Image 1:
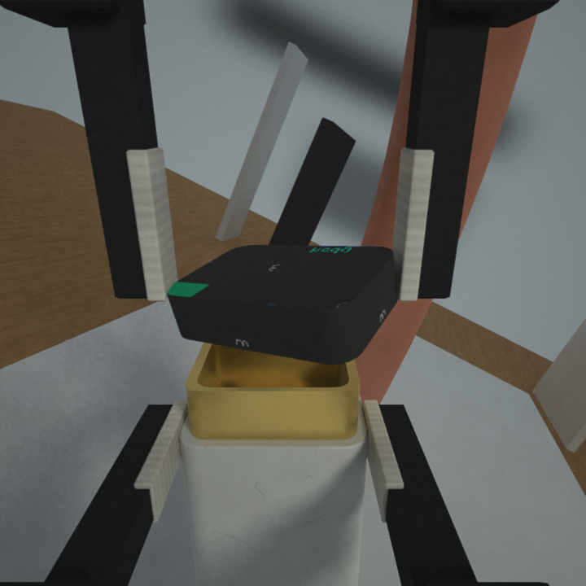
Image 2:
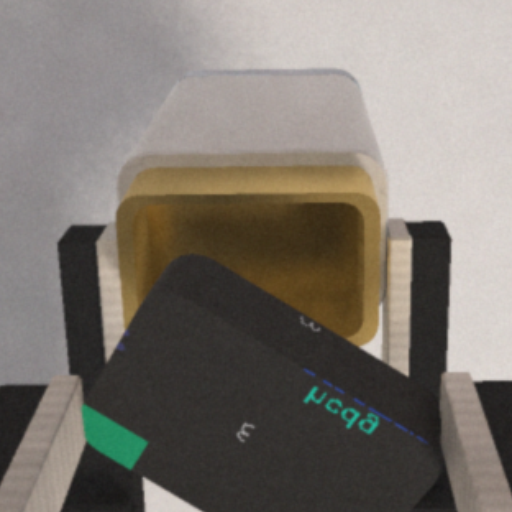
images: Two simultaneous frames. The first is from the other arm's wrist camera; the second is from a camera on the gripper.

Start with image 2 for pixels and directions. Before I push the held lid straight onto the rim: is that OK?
No. Tilt the held lid's tail end 10° to the right and 5° nearer to the camera, pivoting on its leading end. Twist it 31° anticlockwise, as seen from its tail end. Shift the held lid 6 mm to the left and 13 mm nearer to the camera. Then slide it straight on.
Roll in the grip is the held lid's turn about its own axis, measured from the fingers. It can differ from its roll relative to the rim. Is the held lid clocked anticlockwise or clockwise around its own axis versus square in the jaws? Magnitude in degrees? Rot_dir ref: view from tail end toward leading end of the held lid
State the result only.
30° clockwise
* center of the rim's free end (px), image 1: (275, 361)
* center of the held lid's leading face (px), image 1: (287, 315)
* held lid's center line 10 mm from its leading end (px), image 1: (280, 283)
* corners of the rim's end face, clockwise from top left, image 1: (205, 337), (349, 337), (362, 391), (181, 391)
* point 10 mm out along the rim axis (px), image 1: (274, 333)
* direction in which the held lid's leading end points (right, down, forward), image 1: [0.18, 0.90, 0.40]
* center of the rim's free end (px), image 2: (249, 273)
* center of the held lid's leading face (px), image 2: (269, 393)
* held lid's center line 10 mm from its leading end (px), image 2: (257, 429)
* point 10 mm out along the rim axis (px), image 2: (246, 295)
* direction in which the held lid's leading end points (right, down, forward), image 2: [0.19, -0.36, 0.92]
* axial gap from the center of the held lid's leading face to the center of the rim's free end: 22 mm
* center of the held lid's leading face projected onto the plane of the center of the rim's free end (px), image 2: (273, 332)
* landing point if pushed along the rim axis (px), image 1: (287, 384)
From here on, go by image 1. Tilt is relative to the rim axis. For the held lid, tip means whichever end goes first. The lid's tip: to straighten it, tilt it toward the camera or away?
Toward, by 3°.
